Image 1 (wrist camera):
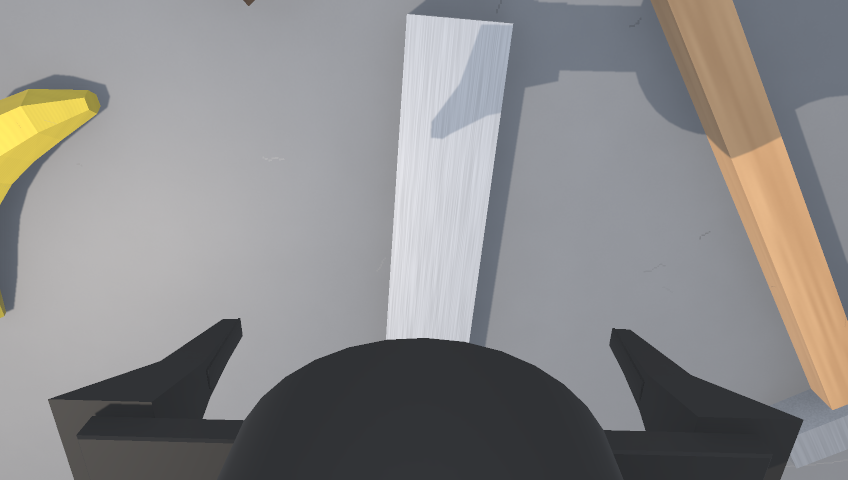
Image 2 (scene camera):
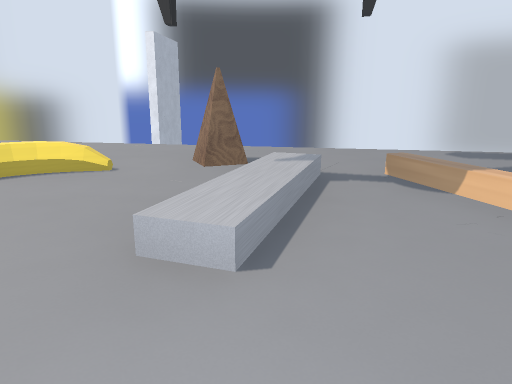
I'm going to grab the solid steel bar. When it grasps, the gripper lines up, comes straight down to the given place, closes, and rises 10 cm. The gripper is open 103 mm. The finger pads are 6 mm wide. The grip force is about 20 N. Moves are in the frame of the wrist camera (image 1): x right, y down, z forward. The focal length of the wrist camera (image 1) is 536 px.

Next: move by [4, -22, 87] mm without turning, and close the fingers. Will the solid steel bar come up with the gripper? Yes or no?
Yes

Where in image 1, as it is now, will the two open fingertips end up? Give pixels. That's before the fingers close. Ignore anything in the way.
[317, 245] and [549, 251]

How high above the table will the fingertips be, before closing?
7 mm

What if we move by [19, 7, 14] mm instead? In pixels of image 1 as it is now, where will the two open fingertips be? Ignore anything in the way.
[318, 343] and [656, 352]

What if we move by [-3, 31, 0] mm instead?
[230, 436] and [599, 446]

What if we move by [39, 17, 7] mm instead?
[383, 379] and [735, 389]

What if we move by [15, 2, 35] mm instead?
[319, 316] and [618, 323]

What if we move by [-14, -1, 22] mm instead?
[220, 311] and [542, 319]

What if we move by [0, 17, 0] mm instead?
[241, 386] and [610, 395]

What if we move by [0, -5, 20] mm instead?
[263, 300] and [588, 309]
